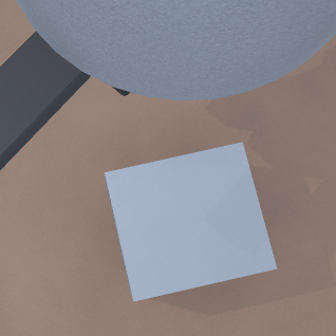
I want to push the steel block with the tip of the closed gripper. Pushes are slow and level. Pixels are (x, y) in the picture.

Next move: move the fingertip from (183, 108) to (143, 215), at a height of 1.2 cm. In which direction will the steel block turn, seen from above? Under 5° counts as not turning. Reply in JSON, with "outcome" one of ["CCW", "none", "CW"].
{"outcome": "CCW"}
